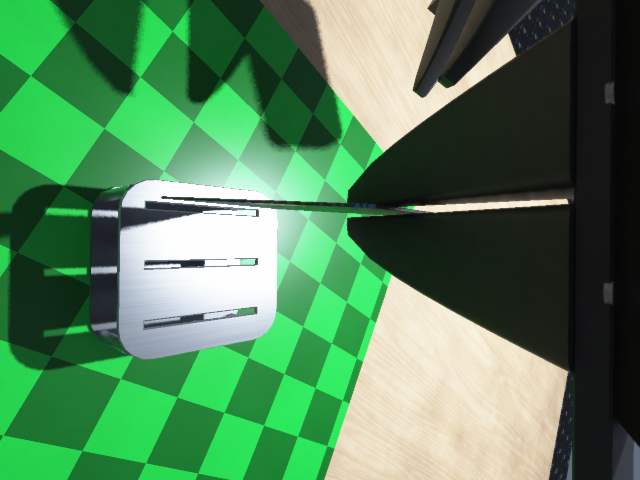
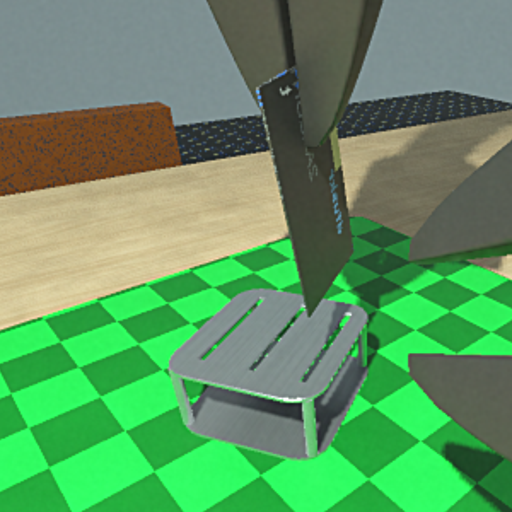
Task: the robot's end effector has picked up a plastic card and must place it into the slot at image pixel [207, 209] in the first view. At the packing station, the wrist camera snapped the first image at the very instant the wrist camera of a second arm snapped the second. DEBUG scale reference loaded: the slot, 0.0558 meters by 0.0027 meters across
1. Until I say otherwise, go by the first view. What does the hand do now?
Swing the plastic card's back end 6° up in the image and 5° toward the camera, pivoting on its tip. Shift the plastic card 1.9 mm down in the image and 8.3 mm away from the camera. Then slide it straight in.
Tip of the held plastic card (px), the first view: [225, 203]
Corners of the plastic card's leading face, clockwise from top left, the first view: [164, 196], [272, 206], [272, 208], [164, 199]
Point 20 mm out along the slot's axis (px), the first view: [232, 207]
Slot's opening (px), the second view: [327, 344]
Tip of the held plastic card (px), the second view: [332, 282]
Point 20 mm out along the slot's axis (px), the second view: [325, 307]
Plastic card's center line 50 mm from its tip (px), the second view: [313, 171]
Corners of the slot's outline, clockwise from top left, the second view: [345, 313], [350, 314], [305, 381], [299, 380]
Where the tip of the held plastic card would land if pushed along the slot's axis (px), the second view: [335, 334]
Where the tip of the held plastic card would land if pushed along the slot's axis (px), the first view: [190, 207]
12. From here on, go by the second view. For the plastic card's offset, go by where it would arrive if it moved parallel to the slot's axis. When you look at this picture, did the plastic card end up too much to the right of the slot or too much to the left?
right
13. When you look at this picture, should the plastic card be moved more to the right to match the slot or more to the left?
left
